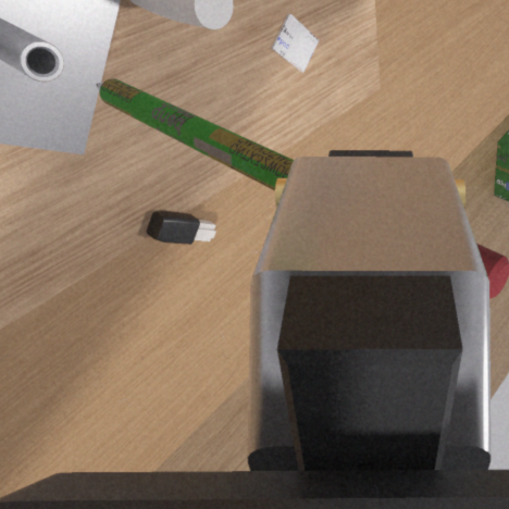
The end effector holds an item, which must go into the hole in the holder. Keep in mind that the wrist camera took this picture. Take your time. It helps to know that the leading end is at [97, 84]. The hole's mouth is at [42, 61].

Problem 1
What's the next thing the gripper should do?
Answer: Move the item 0.0021 m toward the bottom of the picture and 0.0021 m toward the viewer. Then guide it straight in.
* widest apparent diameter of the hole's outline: 29 px
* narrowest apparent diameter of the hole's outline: 25 px
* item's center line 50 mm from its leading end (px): [186, 128]
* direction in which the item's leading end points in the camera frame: [-0.77, -0.38, 0.51]
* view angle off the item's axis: 27°
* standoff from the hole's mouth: 0.0323 m
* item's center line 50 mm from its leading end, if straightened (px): [188, 133]
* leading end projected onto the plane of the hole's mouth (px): [51, 60]
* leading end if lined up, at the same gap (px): [87, 87]
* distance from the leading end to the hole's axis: 0.0030 m
